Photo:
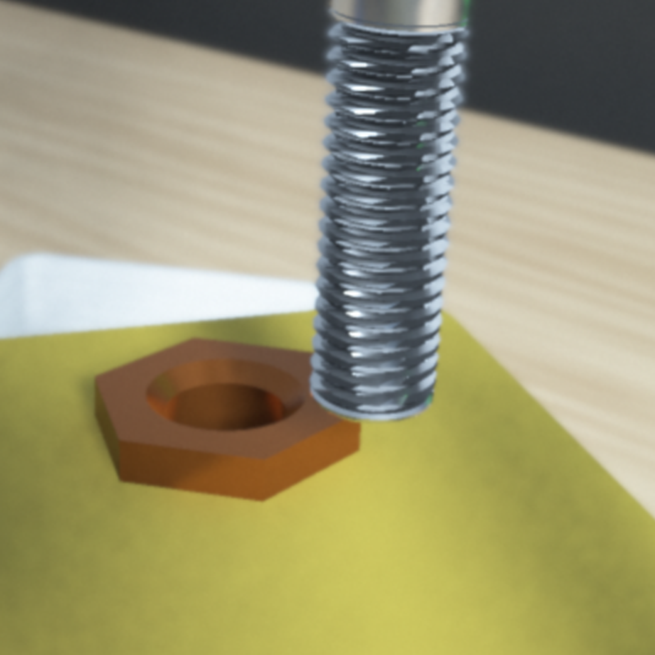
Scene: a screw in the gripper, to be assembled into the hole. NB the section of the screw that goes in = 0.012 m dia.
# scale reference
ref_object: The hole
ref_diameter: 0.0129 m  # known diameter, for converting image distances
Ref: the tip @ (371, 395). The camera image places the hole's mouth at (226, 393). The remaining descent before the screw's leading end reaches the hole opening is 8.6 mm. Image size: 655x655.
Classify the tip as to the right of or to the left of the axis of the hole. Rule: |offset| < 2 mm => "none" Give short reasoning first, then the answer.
Tip at (371, 395), hole at (226, 393)
Gap along the axis ≈ 8.6 mm
Pushed straight in, it lands at (366, 475)
Its miss has a component of 143.2 px right
Scale that way ≈ 9.93 px/mm
Offset = 143.2 / 9.93 = 14.4 mm
So: right
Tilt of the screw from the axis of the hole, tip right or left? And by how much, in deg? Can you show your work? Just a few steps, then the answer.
Tip at (371, 395)
30 mm back along its center line: (394, 82)
If it were straight, that would be at (390, 81)
The difference has a component of 3.5 px right
At about 11.71 px/mm, that's 3.5 / 11.71 = 0.3 mm
Its upper end leans asin(0.3 / 30) = 1° that way, so its tip points left
So: 1 deg left
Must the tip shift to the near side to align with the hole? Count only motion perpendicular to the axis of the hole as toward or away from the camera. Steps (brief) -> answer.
Tip at (371, 395), hole at (226, 393)
Gap along the axis ≈ 8.6 mm
Pushed straight in, it lands at (366, 475)
Its miss has a component of 78.1 px to the near side
Scale that way ≈ 4.75 px/mm
Offset = 78.1 / 4.75 = 16.4 mm
So: no
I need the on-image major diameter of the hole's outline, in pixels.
121
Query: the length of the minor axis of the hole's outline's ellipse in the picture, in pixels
55
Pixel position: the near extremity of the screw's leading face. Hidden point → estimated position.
(373, 425)
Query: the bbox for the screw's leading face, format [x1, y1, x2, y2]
[310, 367, 433, 425]
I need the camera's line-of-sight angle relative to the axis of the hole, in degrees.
63
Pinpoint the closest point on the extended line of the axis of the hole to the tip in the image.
(227, 318)
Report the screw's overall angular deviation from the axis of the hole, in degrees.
1
